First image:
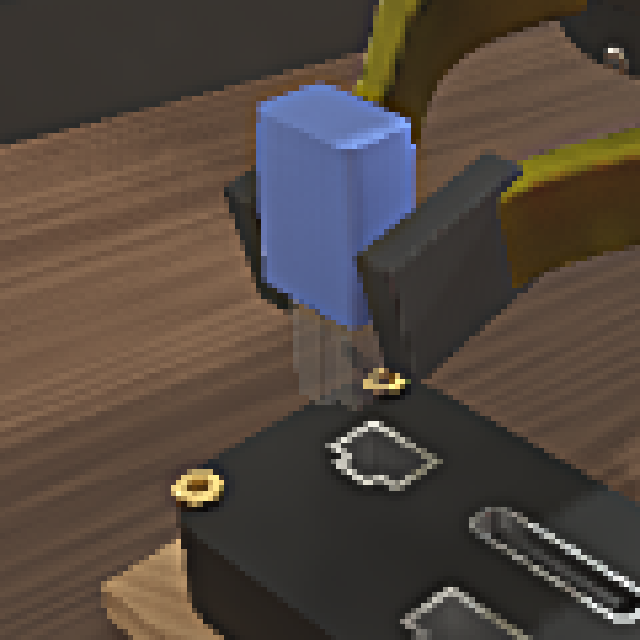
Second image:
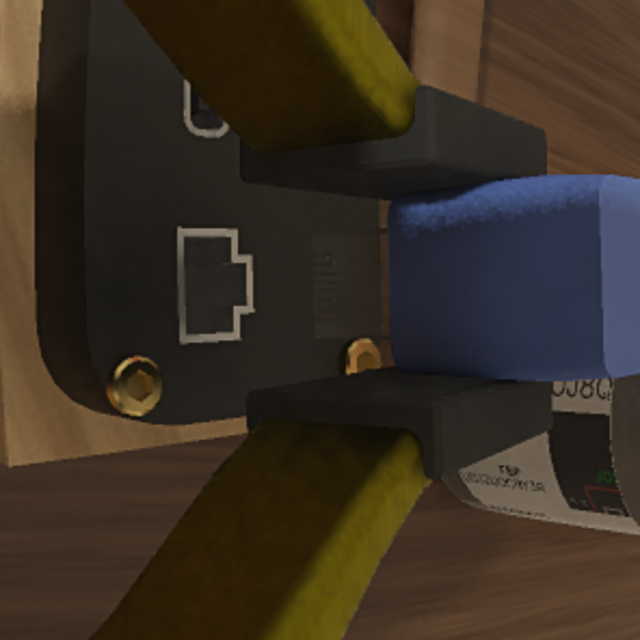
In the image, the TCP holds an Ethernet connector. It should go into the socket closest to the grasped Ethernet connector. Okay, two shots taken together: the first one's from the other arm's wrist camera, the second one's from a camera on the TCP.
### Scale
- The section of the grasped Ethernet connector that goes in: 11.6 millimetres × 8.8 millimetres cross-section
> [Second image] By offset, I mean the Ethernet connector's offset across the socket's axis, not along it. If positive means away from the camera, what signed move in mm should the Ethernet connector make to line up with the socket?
-7.1 mm

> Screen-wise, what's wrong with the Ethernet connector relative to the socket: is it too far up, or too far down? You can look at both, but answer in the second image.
It's too far down on the screen.

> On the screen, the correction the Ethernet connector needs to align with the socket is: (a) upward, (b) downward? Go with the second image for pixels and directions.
(a) upward

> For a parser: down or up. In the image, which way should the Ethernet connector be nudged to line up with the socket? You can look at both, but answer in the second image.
up
